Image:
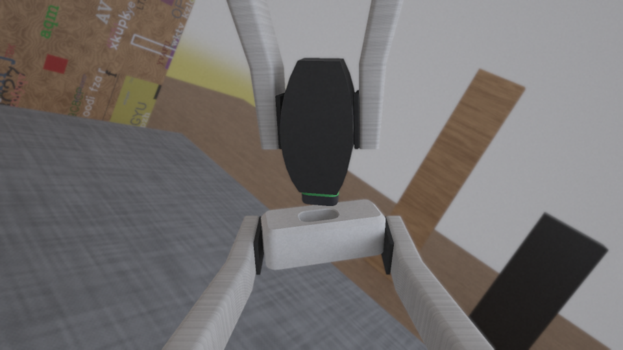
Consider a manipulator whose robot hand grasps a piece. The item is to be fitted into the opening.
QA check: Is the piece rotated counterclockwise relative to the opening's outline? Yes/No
No
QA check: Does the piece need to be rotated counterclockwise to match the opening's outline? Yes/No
Yes
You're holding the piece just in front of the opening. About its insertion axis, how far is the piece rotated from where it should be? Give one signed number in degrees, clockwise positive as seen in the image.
+22°
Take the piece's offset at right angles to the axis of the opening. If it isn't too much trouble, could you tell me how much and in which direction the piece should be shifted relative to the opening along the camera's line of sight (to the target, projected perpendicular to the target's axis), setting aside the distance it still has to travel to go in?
2.5 mm away from the camera
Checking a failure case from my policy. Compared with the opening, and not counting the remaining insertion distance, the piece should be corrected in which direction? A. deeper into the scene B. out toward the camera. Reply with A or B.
A
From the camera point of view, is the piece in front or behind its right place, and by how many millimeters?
In front, 2.5 mm
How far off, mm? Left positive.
-0.6 mm
